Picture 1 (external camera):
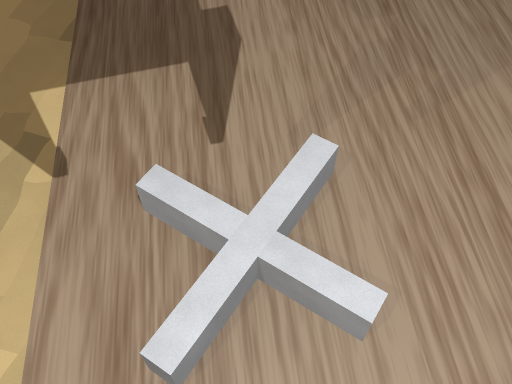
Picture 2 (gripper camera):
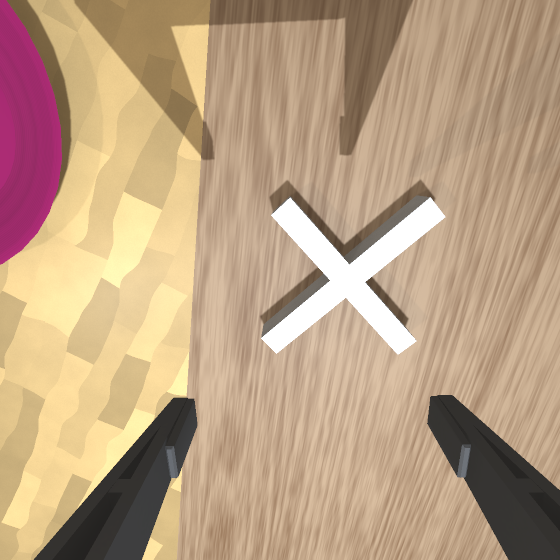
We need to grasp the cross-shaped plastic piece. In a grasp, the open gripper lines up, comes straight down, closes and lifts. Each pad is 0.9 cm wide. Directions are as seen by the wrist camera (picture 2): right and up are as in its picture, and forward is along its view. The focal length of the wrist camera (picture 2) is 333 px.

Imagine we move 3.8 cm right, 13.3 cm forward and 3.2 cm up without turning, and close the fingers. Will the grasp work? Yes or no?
Yes

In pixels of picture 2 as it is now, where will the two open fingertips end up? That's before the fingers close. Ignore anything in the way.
[304, 283] and [396, 281]
